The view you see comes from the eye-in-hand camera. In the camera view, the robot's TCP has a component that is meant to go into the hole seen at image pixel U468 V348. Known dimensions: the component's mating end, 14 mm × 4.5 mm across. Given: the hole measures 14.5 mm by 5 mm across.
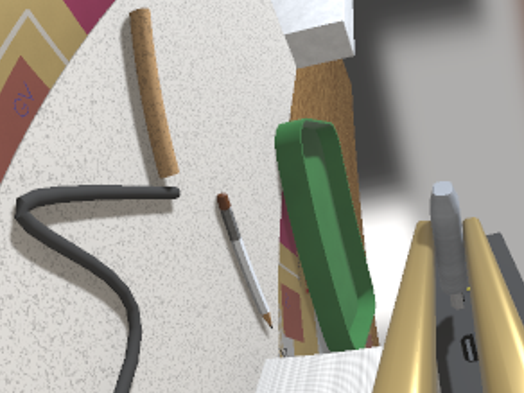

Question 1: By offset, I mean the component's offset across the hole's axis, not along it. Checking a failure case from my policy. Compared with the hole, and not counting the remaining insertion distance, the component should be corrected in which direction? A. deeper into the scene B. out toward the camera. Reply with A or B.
B

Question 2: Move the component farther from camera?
No

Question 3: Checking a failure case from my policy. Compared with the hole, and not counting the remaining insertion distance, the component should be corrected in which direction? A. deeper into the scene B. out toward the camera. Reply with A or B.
B

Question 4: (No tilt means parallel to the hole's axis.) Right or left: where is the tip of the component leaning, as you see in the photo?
left

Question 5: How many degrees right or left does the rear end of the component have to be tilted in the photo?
4° left.

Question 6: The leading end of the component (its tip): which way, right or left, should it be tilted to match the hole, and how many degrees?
Right, 4°
